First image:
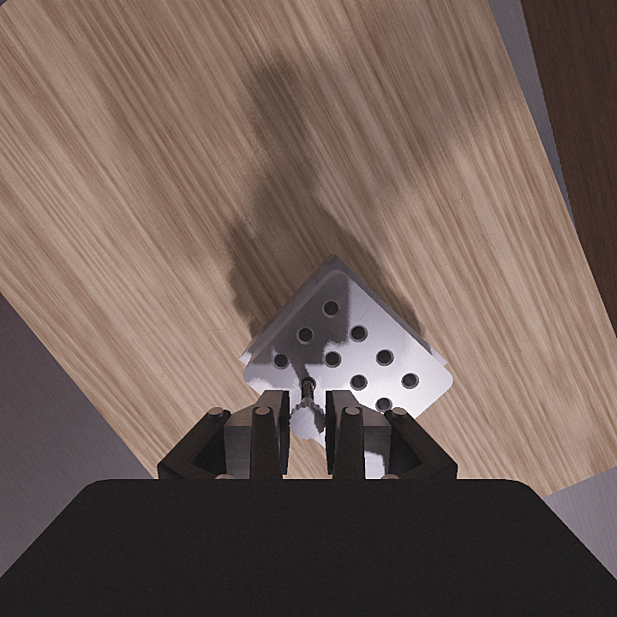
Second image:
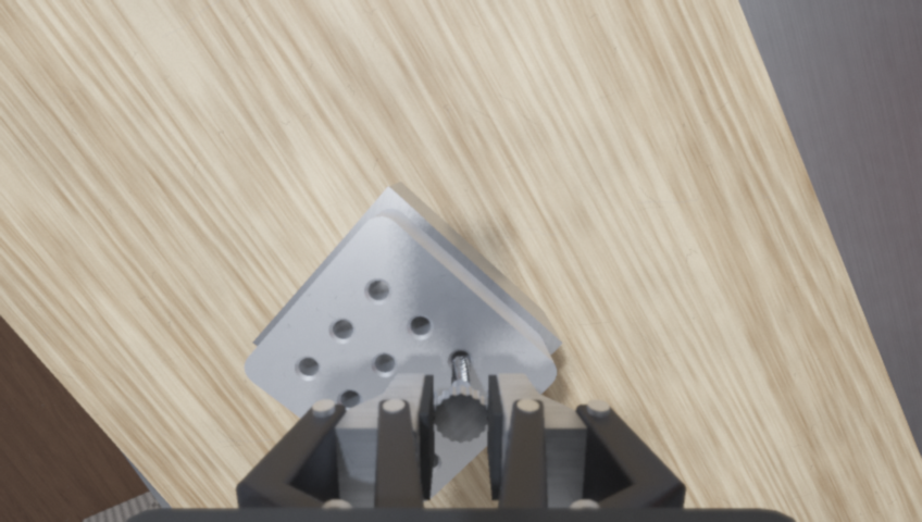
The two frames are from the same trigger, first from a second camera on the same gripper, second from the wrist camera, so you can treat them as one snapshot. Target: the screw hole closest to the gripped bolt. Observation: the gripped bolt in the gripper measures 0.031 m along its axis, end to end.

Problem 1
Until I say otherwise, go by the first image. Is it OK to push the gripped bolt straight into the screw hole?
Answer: Yes. It's lined up and straight, so guide it straight in.
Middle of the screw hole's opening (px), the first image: [307, 384]
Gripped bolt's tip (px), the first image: [307, 386]
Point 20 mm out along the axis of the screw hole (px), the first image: [306, 405]
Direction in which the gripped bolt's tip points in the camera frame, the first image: [0.00, -0.22, 0.97]
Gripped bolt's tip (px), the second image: [460, 363]
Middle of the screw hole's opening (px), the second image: [460, 361]
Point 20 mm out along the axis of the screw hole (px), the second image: [462, 392]
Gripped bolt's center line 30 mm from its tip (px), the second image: [460, 416]
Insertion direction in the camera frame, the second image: [-0.02, -0.23, 0.97]
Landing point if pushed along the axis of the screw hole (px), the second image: [460, 361]
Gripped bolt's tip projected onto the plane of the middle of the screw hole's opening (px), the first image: [307, 384]
